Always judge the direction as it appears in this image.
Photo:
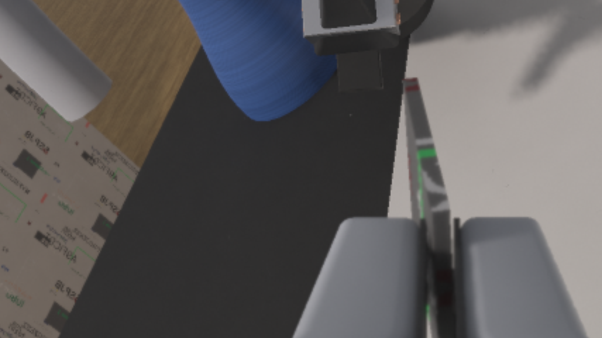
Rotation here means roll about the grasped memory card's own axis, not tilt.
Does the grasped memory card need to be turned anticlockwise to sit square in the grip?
No
